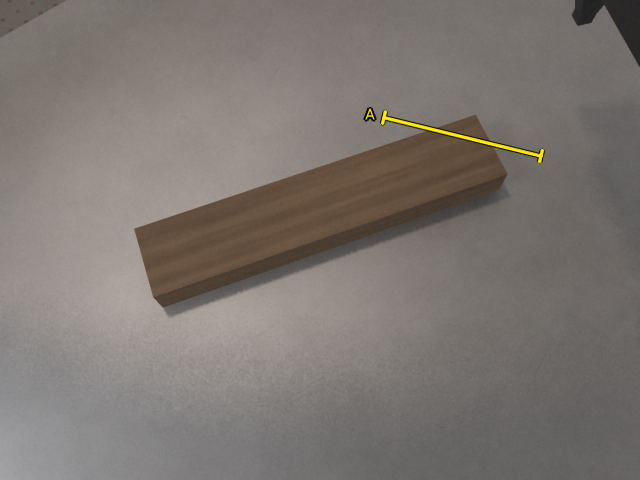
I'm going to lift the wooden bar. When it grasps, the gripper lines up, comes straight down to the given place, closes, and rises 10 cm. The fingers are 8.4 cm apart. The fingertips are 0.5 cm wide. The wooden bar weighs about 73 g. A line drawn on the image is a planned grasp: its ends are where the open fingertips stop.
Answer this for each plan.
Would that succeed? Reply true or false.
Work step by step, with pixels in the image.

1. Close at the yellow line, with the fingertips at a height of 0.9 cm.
Open fingertips: (383, 117) and (540, 156)
Way in: clear.
The fingers overlap it by 0.9 cm from their tips.
They meet a corner or a slope.
That's too steep for friction to hold.
Answer: false
